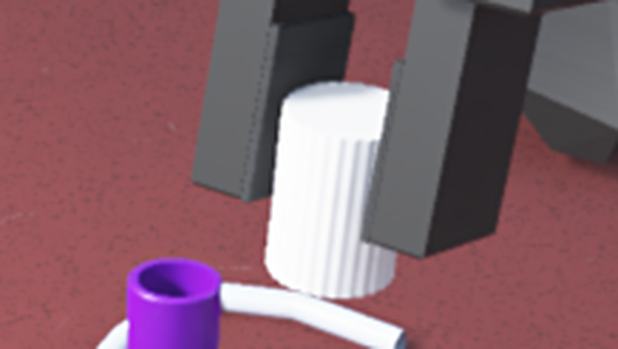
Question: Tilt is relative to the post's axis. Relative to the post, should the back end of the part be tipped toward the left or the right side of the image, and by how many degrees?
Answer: Toward the left side, 2 degrees
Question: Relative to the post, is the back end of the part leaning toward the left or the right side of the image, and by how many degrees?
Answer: Toward the right side, 2 degrees
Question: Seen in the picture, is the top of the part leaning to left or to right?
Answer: right
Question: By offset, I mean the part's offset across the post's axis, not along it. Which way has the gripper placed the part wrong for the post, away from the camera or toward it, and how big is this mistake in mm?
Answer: Away from the camera, 6.3 mm.
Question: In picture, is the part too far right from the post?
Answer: Yes
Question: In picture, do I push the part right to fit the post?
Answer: No
